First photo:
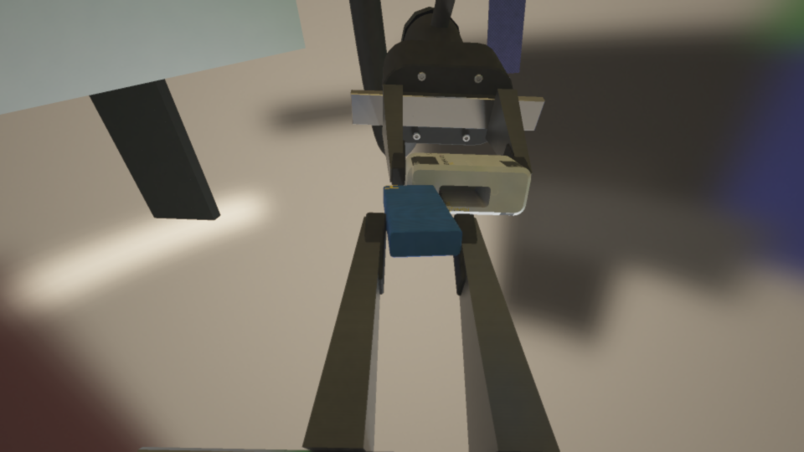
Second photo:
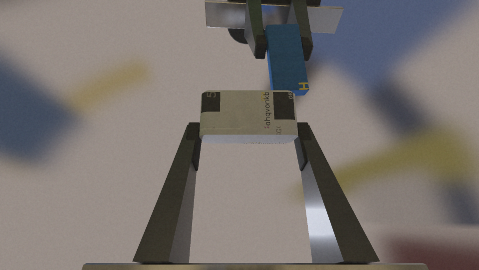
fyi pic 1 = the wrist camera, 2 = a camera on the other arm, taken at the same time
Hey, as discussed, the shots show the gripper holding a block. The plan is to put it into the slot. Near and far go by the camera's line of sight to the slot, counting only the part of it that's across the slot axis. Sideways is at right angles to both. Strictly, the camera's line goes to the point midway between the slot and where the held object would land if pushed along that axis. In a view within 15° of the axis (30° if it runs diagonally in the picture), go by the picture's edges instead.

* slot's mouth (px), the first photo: (464, 196)
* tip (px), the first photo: (408, 194)
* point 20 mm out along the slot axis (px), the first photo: (474, 212)
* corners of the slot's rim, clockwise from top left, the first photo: (439, 185), (491, 186), (488, 207), (437, 206)
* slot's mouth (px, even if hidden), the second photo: (250, 98)
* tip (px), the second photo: (290, 93)
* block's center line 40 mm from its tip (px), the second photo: (282, 38)
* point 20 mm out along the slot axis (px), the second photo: (249, 69)
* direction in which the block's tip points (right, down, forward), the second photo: [0.06, 0.97, -0.24]
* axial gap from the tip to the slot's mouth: 3.0 mm
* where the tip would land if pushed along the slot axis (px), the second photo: (290, 97)
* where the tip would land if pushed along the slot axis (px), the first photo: (408, 192)
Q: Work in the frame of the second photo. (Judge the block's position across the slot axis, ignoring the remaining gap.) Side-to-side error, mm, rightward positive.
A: 24.5 mm
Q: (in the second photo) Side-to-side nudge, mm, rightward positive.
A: -24.5 mm
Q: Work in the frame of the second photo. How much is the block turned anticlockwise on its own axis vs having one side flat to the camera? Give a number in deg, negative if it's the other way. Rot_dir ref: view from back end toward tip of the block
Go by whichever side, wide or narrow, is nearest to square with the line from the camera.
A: 18.9
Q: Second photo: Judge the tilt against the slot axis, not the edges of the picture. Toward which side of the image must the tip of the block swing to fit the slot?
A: Left
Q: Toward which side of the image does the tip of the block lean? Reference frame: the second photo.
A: Right
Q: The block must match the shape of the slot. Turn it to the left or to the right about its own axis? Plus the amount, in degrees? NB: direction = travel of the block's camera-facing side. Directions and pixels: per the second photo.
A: left, 1.6°
